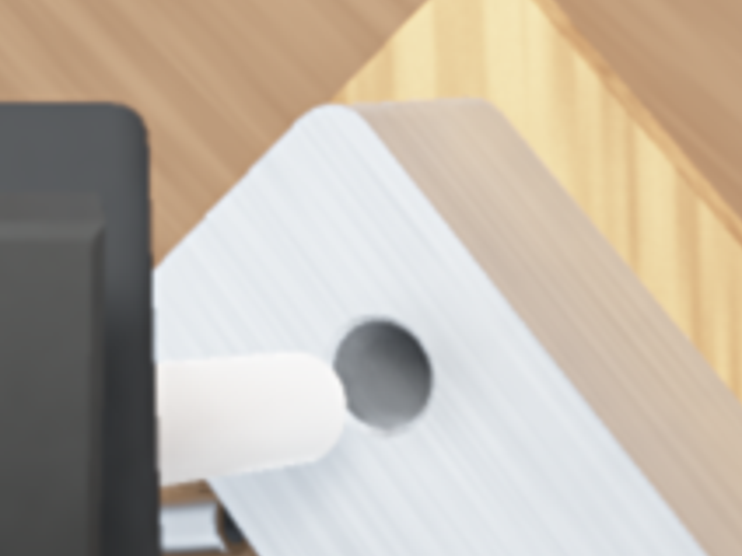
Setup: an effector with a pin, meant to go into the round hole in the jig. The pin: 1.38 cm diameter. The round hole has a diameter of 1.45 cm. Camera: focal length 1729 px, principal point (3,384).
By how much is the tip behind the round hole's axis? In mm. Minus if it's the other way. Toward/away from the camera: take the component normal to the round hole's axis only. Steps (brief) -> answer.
Tip at (297,407), round hole at (377,376)
Gap along the axis ≈ 15.5 mm
Pushed straight in, it lands at (358,388)
Its miss has a component of 21.9 px away from the viewer
Scale that way ≈ 6.73 px/mm
Offset = 21.9 / 6.73 = 3.3 mm
Final answer: 3.3
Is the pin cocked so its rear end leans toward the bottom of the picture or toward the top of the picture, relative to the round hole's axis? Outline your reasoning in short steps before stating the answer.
Tip at (297,407)
20 mm back along its center line: (203,419)
If it were straight, that would be at (207,435)
The difference has a component of 17.2 px toward the top of the picture
At about 8.6 px/mm, that's 17.2 / 8.6 = 2.0 mm
Its rear end leans asin(2.0 / 20) = 6° that way, so its tip points toward the bottom of the picture
Final answer: Up
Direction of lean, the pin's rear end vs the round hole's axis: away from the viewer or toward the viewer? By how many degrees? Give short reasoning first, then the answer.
Tip at (297,407)
20 mm back along its center line: (203,419)
If it were straight, that would be at (207,435)
The difference has a component of 0.1 px toward the viewer
At about 7.02 px/mm, that's 0.1 / 7.02 = 0.0 mm
Its rear end leans asin(0.0 / 20) = 0° that way
Final answer: 0°
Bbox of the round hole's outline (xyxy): [328, 321, 428, 430]
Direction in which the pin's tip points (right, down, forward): [0.67, -0.06, 0.74]
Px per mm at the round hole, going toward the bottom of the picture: 7.7
